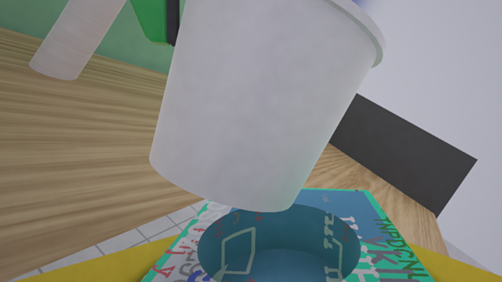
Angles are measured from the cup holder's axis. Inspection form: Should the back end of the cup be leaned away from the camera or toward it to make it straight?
The back end should be leaned 3° toward the camera.

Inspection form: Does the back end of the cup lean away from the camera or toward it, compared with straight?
The back end leans 3° away from the camera.

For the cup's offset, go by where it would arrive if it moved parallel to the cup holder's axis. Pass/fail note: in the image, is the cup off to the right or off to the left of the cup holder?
Off to the left

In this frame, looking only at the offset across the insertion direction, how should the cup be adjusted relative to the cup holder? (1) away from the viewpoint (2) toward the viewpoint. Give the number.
1

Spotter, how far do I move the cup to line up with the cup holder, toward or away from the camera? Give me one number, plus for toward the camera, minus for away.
-1.0 mm

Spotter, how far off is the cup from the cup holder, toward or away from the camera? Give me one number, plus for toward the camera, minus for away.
+1.0 mm

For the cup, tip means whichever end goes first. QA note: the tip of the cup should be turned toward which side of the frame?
Right

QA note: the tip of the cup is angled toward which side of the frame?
Left
